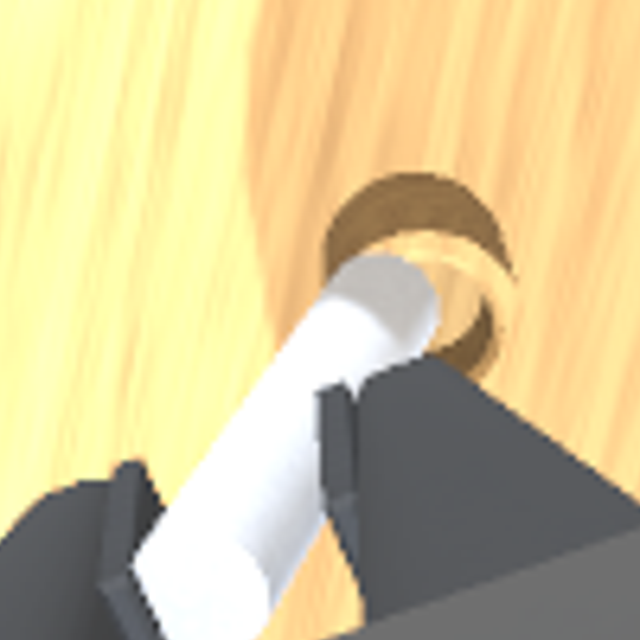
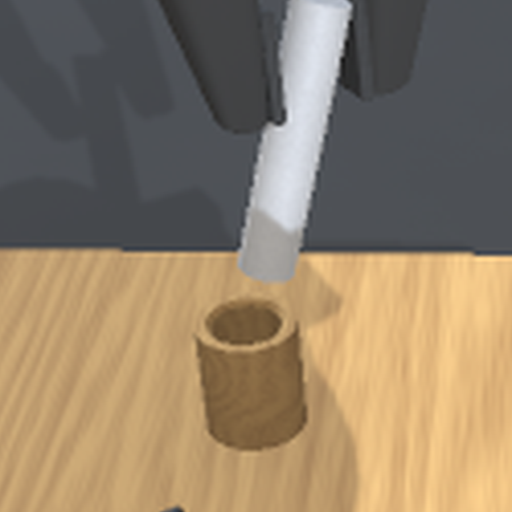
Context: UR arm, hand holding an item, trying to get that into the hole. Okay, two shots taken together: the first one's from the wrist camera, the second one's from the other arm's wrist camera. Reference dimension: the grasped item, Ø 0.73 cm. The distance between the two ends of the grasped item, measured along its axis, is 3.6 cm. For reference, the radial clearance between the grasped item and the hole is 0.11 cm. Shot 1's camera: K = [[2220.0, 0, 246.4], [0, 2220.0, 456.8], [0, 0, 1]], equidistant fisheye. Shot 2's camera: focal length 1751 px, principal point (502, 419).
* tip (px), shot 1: (383, 305)
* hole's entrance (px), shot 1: (424, 328)
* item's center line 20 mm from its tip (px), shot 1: (294, 444)
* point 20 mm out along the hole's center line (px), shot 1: (439, 431)
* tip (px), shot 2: (265, 269)
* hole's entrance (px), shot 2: (245, 321)
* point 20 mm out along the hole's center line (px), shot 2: (231, 192)
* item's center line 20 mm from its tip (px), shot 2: (295, 125)
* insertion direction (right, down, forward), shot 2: [0.00, 0.79, 0.62]
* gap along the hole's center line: 11 mm
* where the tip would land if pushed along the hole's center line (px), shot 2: (273, 340)
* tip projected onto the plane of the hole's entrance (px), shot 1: (378, 256)
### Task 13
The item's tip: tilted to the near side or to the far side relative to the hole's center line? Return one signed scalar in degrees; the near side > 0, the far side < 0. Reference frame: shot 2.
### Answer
+6
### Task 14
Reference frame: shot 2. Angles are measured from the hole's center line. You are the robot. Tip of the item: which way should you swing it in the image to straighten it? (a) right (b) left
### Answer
a
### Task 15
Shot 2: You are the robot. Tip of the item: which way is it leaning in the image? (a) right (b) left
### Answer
b
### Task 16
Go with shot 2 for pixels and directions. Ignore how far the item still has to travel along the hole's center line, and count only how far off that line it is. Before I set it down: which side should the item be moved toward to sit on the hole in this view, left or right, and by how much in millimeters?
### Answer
Left, 3 millimeters
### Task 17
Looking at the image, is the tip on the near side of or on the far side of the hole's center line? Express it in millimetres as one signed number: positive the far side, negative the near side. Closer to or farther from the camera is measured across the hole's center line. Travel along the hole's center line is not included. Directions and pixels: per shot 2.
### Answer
-5
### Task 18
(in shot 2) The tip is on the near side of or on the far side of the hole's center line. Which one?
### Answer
near side
